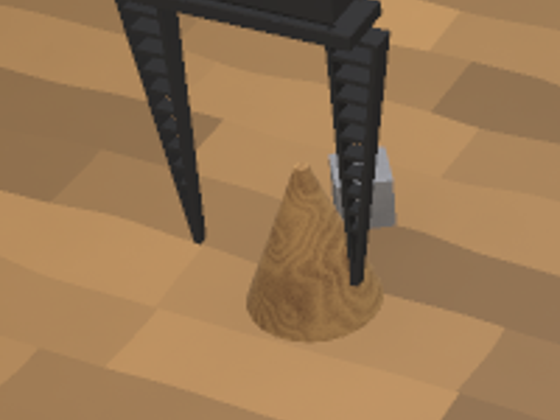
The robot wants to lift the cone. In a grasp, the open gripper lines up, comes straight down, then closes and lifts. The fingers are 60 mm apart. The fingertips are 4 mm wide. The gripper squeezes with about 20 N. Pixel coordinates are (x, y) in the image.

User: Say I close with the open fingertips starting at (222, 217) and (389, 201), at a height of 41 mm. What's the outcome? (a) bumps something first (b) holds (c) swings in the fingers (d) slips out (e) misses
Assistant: b
